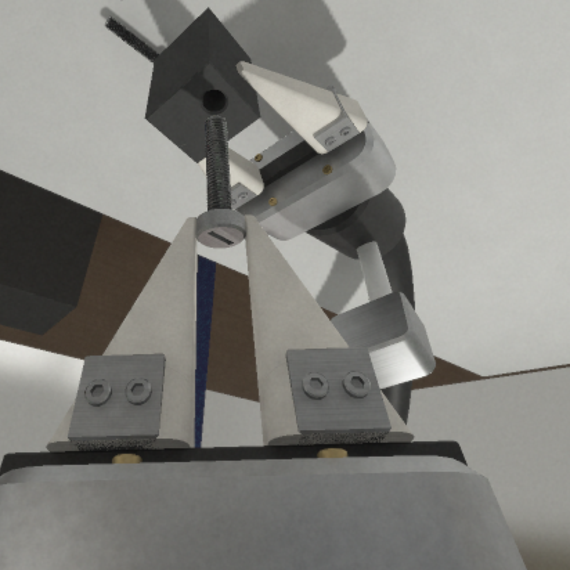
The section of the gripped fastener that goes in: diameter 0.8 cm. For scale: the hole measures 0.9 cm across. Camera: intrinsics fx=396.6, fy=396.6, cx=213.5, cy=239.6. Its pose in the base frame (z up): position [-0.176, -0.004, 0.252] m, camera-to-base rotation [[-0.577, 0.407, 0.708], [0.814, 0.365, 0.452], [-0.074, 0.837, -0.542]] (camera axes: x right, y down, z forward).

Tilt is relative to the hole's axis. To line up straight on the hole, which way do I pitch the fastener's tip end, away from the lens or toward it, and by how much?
Away from the lens, 12°
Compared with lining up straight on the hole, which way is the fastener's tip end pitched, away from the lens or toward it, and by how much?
Toward the lens, 12°
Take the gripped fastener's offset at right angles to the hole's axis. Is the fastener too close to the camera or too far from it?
Too far
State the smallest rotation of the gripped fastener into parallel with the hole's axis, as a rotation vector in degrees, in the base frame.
[8, -10, 1]
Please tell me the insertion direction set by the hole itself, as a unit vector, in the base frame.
[0.16, 0.00, -0.99]
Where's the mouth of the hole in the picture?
(214, 102)
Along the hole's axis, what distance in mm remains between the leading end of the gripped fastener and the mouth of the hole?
12 mm
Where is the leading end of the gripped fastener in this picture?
(215, 123)
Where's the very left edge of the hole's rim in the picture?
(202, 102)
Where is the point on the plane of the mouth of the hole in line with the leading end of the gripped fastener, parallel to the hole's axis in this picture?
(215, 105)
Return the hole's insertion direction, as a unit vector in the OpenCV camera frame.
[-0.02, -0.76, 0.65]
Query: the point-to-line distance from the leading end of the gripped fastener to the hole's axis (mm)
1 mm
